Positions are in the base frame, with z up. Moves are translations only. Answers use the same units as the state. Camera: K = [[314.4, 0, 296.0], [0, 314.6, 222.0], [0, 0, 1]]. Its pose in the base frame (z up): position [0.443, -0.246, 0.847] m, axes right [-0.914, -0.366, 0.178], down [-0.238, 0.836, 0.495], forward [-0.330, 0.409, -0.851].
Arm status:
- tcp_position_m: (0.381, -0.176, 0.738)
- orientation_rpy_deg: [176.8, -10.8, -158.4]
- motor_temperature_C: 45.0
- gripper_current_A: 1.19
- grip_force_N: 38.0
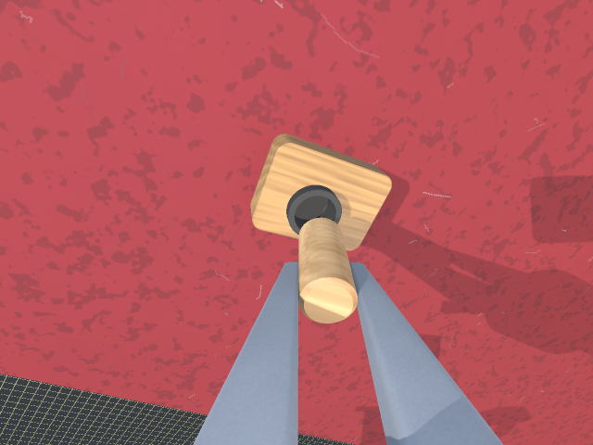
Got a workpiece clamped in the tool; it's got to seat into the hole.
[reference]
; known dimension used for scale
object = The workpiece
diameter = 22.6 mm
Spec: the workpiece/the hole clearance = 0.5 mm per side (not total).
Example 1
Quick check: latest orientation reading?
[176.8, -10.8, -158.4]

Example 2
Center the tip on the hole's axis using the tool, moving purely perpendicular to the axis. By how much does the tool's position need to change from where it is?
(0.002, -0.005, 0.000)
